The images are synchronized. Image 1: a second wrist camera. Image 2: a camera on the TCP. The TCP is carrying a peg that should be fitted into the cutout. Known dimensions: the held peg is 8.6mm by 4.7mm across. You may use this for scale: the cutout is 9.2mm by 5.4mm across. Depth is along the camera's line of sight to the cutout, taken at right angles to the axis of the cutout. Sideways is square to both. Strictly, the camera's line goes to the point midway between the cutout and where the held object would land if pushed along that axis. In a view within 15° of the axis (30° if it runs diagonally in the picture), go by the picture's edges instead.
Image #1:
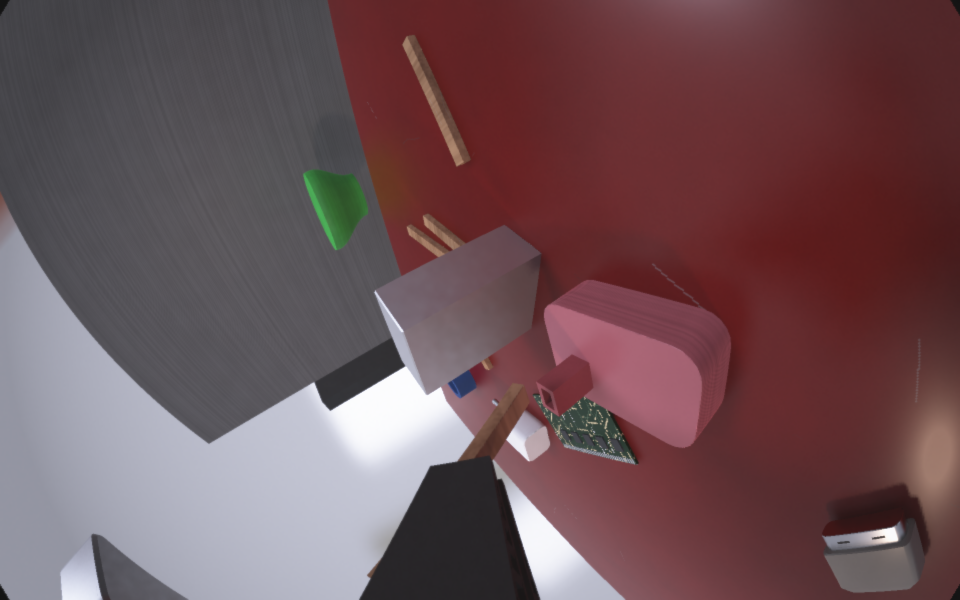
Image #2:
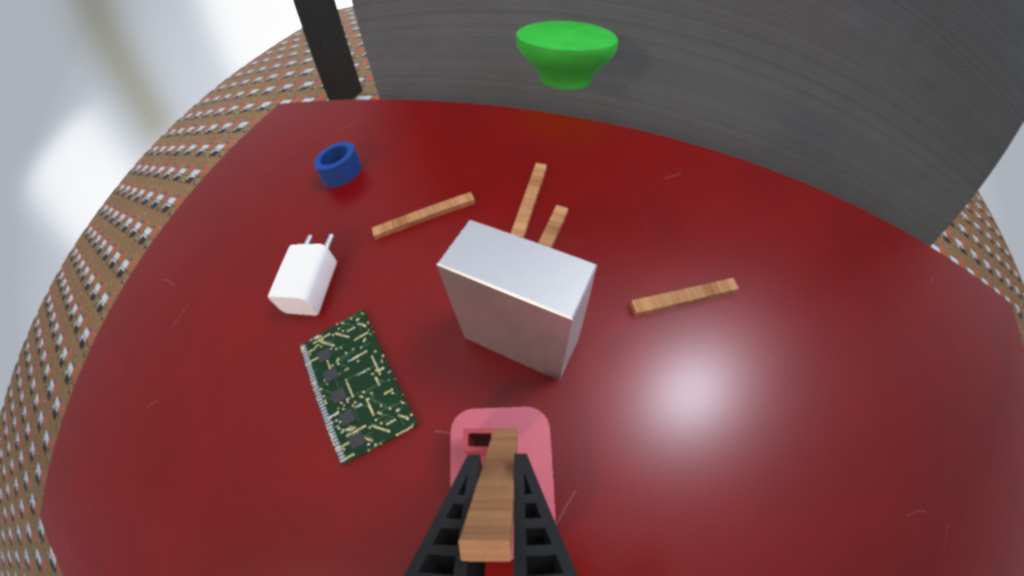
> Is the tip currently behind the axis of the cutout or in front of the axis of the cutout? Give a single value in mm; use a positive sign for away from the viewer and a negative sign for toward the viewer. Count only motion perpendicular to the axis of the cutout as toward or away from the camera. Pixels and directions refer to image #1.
-7.4
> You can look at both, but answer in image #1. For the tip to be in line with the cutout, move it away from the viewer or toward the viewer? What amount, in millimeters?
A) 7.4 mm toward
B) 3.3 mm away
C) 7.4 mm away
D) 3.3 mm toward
C
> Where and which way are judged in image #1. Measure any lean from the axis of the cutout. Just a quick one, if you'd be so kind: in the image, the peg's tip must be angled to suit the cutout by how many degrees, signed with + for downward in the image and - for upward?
+18°
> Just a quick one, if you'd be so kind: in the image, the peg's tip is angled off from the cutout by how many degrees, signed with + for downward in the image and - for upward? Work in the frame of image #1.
-18°
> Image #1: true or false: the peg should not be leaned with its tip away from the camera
true
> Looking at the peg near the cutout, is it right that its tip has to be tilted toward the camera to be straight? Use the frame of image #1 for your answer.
Yes
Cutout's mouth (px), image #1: [547, 399]
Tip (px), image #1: [521, 392]
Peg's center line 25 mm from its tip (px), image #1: [483, 449]
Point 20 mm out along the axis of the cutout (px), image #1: [504, 431]
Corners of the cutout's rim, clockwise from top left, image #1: [540, 387], [550, 393], [554, 411], [545, 404]
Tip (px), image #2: [505, 434]
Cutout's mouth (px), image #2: [479, 439]
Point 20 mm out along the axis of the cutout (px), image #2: [471, 431]
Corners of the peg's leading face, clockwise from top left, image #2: [493, 428], [517, 428], [517, 440], [494, 441]
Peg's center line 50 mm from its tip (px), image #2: [495, 492]
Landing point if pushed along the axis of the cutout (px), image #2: [507, 438]
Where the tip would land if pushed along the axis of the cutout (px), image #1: [541, 378]
